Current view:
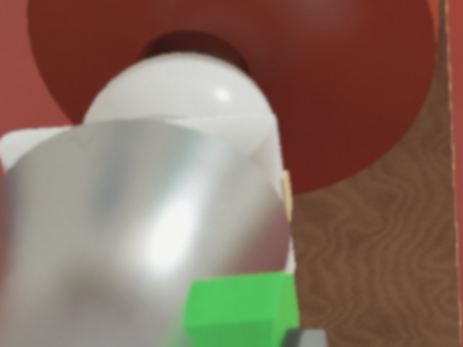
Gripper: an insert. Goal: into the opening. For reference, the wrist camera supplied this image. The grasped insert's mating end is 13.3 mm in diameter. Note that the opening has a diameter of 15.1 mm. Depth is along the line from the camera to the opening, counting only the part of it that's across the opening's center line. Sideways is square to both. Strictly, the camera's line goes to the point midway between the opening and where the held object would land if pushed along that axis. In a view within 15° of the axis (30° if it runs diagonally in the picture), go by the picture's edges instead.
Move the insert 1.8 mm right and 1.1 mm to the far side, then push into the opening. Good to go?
Not yet. That move goes the wrong way. Swing the insert's back end 5° to the far side, pivoting on its leading end. Move the insert 1.8 mm left and 1.1 mm to the far side. Then guide it straight in.

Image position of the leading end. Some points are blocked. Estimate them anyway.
[202, 87]

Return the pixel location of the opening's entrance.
[193, 77]

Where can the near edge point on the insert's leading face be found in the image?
[218, 52]

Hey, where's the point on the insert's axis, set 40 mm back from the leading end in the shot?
[118, 302]

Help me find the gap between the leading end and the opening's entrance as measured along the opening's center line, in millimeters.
2.7 mm

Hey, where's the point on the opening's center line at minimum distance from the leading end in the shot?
[188, 88]

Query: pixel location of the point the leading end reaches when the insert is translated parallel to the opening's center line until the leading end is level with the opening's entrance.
[207, 76]
